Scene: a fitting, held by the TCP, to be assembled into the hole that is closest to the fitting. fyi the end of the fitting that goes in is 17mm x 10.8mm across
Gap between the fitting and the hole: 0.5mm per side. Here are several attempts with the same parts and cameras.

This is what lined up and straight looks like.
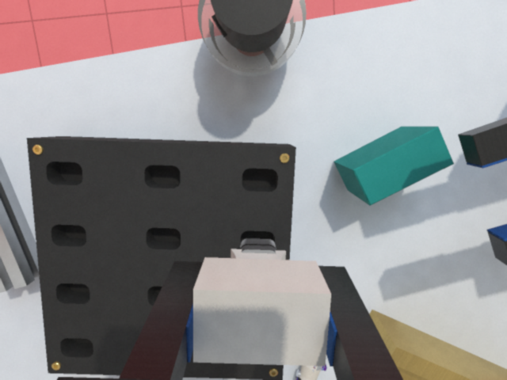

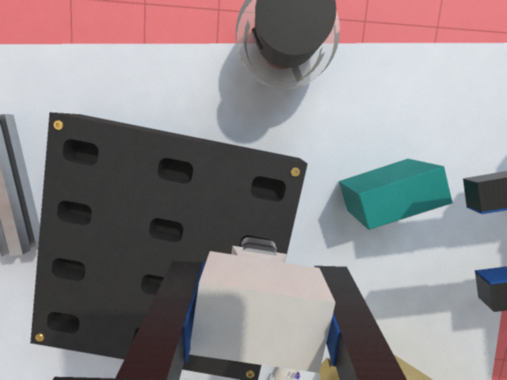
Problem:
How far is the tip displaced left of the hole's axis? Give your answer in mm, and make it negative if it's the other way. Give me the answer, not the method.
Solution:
-0.9

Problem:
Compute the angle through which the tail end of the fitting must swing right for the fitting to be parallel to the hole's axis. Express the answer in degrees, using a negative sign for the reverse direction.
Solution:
0

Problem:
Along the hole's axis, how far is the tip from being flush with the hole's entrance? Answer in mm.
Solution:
15.5 mm

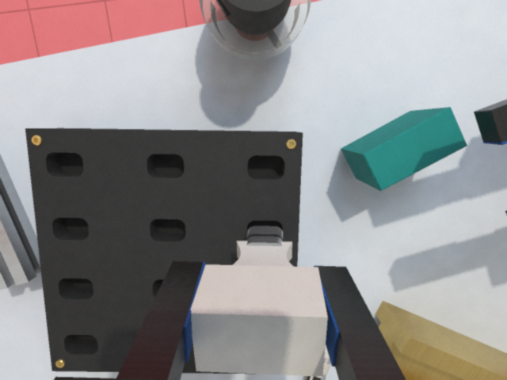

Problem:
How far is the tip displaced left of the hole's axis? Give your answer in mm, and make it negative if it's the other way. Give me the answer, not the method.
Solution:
0.0

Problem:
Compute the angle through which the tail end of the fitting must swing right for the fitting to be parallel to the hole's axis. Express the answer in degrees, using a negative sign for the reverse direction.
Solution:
5

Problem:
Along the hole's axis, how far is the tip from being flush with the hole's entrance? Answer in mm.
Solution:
6.5 mm

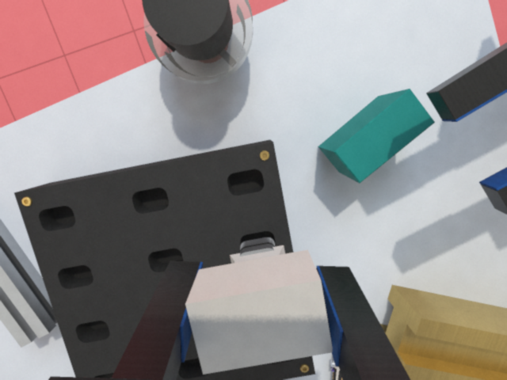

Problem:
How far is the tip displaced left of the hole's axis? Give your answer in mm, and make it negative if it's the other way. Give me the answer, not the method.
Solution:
0.0

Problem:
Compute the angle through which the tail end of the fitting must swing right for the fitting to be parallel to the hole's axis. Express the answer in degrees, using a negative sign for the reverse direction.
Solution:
0

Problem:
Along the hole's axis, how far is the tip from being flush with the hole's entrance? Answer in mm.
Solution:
8.8 mm

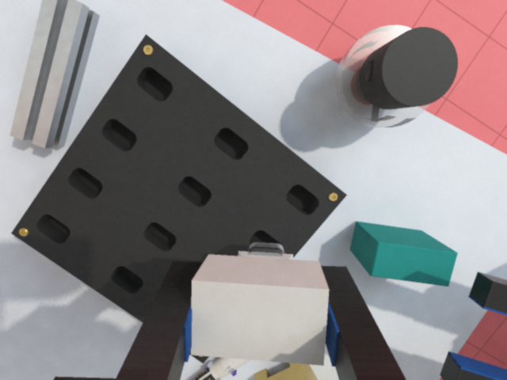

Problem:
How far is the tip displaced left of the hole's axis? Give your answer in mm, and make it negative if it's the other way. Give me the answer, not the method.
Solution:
0.0

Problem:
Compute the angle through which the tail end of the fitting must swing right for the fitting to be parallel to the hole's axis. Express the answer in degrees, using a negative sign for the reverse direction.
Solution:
4

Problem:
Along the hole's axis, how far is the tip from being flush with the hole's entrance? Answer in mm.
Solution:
22.0 mm

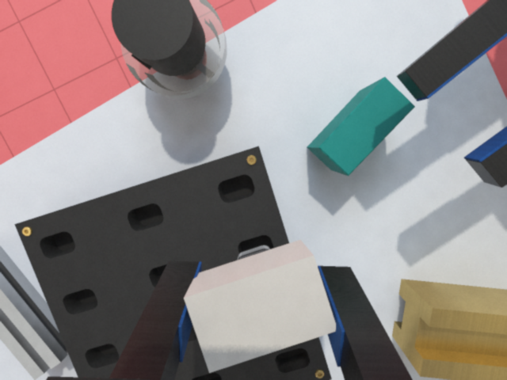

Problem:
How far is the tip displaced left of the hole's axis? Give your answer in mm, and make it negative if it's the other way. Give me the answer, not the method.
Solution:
0.1

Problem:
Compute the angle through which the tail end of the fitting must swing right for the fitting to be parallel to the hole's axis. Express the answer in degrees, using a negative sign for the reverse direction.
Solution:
-2

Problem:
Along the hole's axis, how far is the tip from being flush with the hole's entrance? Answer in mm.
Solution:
8.0 mm

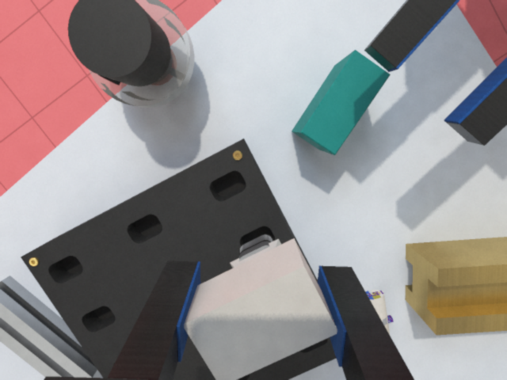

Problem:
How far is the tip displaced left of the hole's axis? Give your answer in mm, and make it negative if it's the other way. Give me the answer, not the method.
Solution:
-0.1

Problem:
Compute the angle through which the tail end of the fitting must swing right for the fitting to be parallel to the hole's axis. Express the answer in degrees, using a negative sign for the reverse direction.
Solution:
0

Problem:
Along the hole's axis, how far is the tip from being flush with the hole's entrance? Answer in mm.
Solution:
10.8 mm

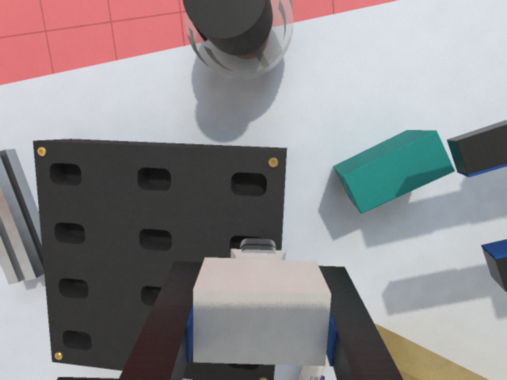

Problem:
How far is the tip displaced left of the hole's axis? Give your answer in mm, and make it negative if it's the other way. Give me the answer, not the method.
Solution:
-5.6

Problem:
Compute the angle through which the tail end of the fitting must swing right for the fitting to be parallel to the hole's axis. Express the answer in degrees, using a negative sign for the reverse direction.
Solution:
-7

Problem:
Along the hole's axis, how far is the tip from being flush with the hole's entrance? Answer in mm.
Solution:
6.5 mm
